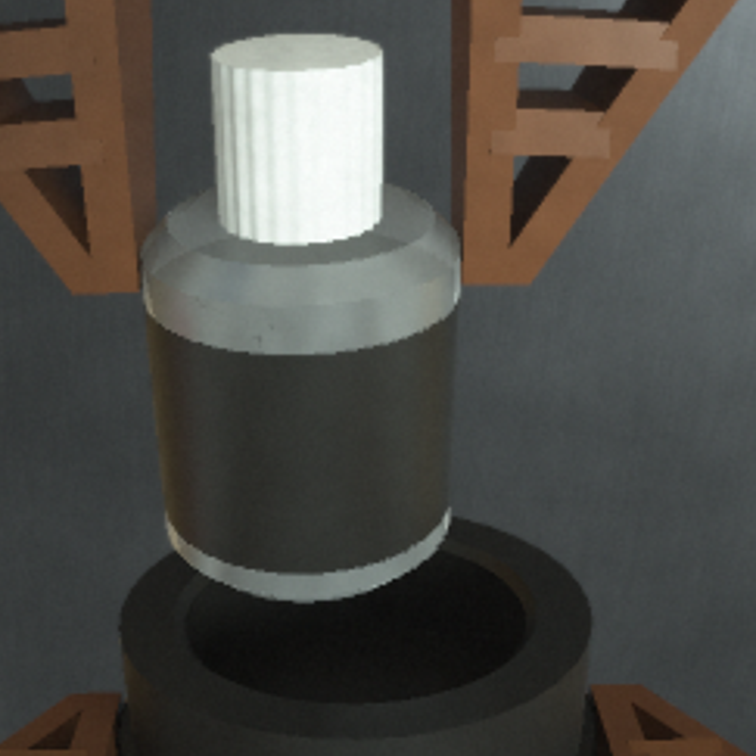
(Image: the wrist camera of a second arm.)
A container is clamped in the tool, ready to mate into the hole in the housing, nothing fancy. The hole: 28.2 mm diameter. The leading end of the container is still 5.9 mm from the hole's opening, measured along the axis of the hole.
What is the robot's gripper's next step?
Swing the container's tail end 9 degrees farther from the camera, pivoting on its leading end. Shift the container 3.7 mm right. Then slide it straight in.
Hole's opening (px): (355, 604)
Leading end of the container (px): (308, 531)
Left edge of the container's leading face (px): (193, 534)
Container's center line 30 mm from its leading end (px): (299, 178)
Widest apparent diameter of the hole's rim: 342 px
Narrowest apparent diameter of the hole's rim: 165 px
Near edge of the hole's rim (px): (360, 697)
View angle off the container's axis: 55 degrees
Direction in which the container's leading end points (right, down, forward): [-0.01, 0.73, 0.68]
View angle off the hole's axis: 61 degrees
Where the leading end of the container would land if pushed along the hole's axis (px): (310, 594)
